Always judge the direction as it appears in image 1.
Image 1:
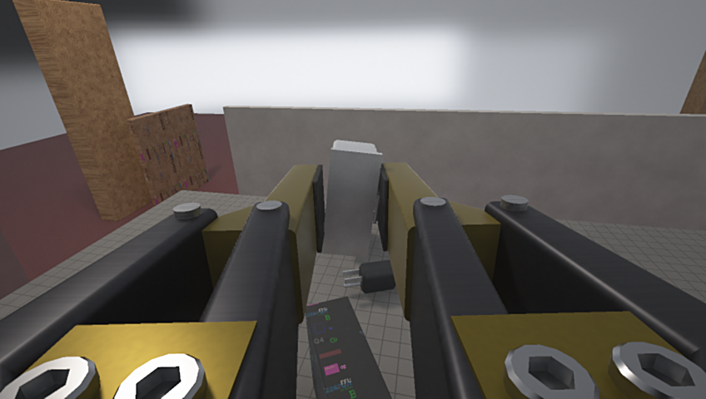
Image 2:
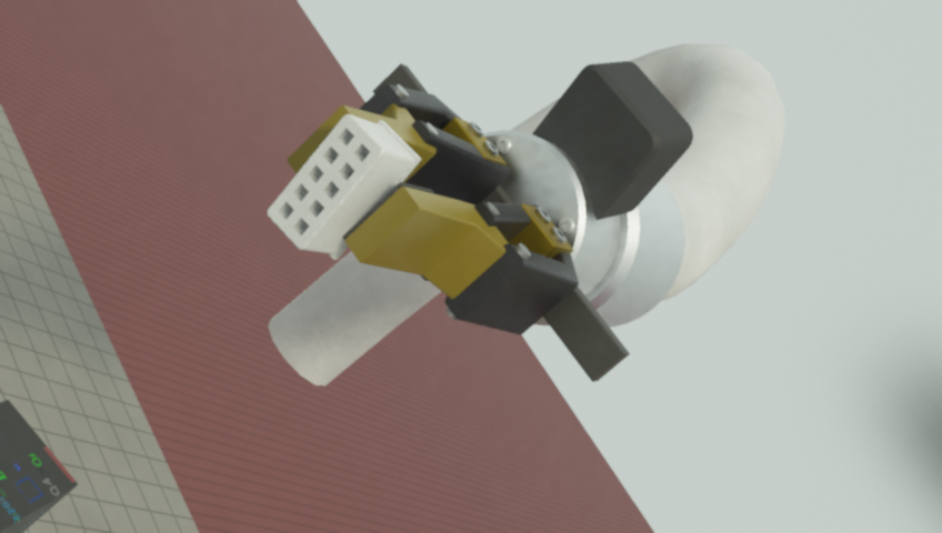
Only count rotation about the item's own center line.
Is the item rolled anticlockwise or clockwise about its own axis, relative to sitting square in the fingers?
Clockwise
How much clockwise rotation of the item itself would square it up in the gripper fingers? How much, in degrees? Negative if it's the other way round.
-8
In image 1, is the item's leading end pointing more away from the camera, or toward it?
Away
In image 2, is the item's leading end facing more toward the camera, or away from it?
Toward
